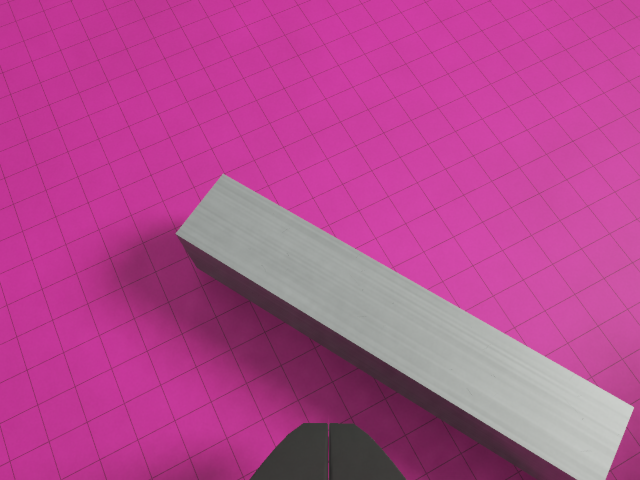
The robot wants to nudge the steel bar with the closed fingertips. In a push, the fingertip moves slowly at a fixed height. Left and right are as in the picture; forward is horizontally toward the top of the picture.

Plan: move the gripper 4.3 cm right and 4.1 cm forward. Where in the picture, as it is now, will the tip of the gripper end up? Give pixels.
[483, 279]

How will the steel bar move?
It slides, and turns counterclockwise by about 35° (seen from above).
